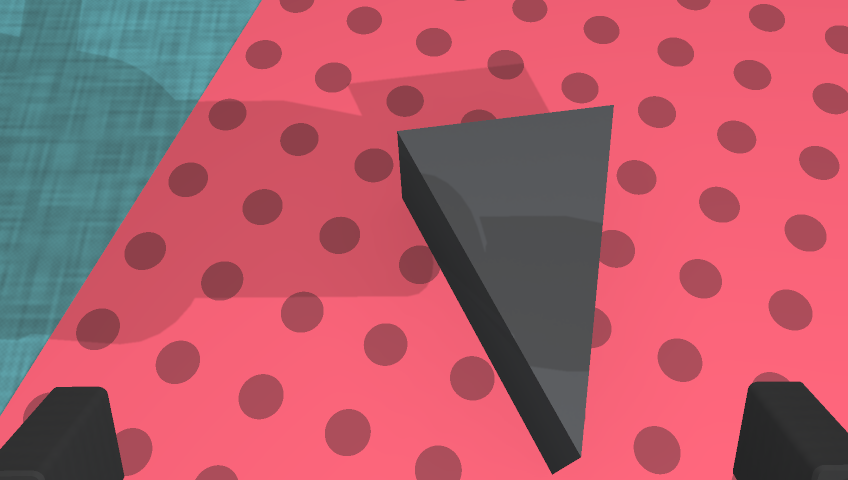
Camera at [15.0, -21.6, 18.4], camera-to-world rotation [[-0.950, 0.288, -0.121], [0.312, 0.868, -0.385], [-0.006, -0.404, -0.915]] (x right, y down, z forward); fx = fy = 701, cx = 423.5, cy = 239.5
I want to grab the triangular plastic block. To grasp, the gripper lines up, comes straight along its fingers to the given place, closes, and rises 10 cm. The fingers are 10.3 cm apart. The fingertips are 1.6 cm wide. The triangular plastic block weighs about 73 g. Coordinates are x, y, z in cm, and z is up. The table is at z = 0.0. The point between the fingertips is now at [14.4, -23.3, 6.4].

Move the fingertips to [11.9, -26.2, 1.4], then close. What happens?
It's held firmly, and lifts cleanly.

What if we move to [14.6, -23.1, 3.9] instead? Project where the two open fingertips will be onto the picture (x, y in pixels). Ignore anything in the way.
[160, 467] and [682, 463]
